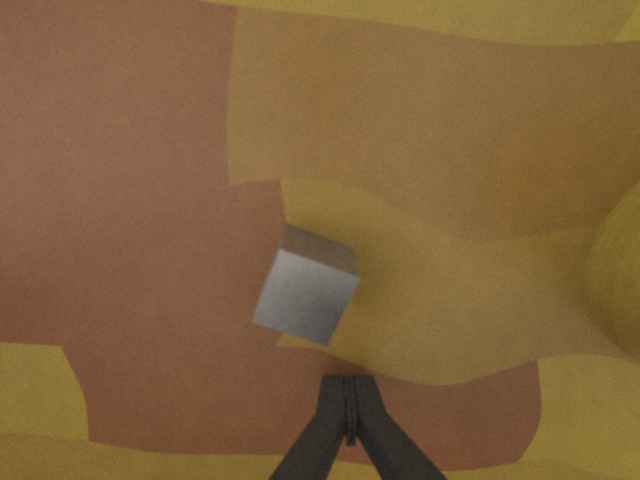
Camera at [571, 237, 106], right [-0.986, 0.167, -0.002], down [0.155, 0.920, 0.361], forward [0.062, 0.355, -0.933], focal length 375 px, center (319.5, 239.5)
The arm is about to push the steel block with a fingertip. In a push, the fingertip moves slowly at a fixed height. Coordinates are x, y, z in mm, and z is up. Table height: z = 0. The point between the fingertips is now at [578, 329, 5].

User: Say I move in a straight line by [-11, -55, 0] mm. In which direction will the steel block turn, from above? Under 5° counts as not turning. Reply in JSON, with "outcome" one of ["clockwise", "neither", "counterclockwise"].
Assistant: {"outcome": "counterclockwise"}

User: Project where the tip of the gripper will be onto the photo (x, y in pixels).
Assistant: [358, 232]

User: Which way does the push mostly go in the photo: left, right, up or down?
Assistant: up

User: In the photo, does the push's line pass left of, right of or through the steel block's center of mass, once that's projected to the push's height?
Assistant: Right of it

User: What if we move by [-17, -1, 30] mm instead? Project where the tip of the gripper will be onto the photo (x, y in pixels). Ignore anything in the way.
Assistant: [419, 461]
